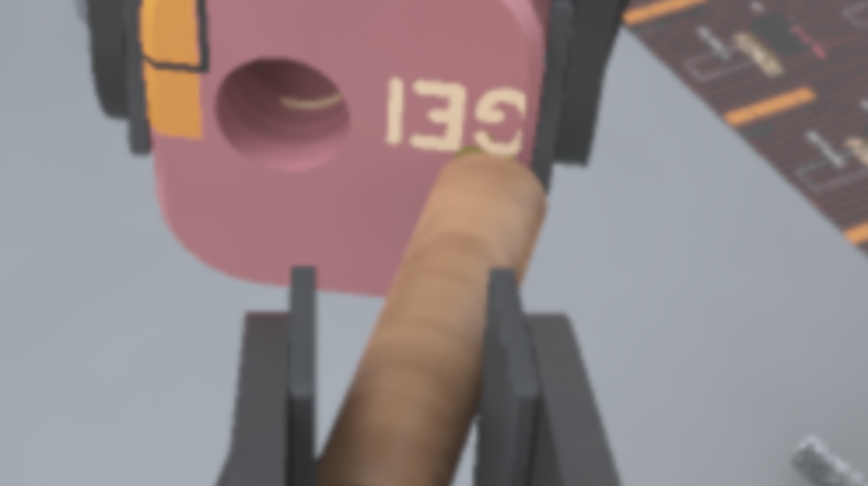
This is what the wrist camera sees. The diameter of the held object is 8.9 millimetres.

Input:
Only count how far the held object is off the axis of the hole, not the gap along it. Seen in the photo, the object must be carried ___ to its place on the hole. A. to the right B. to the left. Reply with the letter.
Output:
B

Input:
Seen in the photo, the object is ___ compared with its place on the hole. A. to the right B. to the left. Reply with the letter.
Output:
A

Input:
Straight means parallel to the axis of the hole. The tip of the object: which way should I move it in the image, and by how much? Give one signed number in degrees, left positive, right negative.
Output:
9°

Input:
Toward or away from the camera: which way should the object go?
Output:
Toward the camera

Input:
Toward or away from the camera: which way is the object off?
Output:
Away from the camera

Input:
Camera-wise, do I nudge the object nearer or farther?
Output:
nearer
